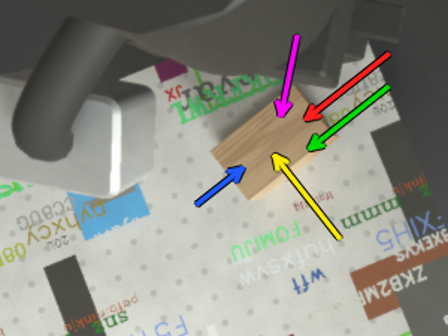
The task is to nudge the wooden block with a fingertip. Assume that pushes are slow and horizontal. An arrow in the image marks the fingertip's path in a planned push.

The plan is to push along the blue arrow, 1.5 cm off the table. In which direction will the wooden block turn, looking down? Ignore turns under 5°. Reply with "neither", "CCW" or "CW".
neither
